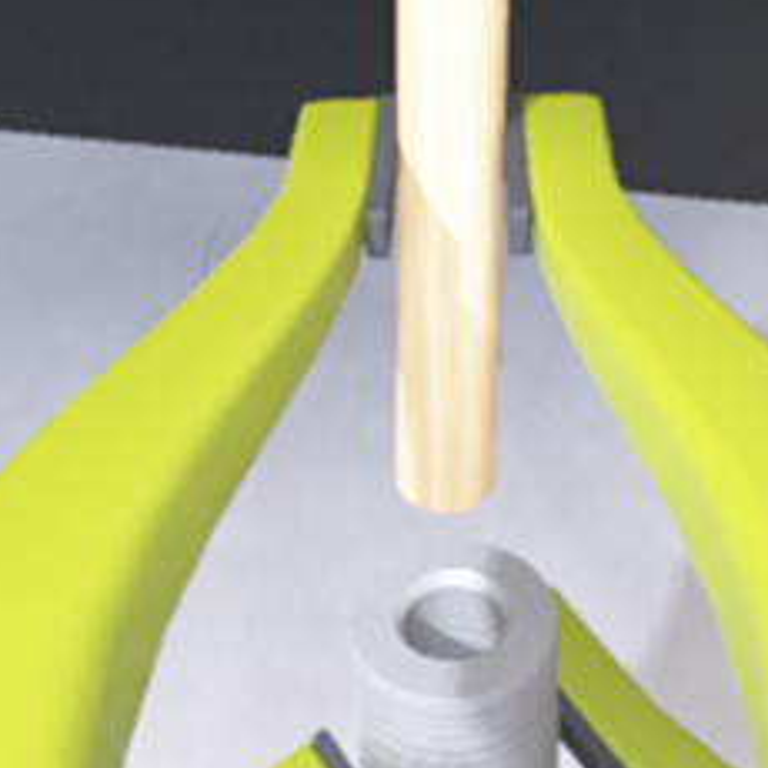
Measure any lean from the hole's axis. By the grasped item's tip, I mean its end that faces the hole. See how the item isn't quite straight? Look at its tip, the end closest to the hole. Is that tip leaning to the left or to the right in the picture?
Left
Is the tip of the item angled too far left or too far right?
Too far left
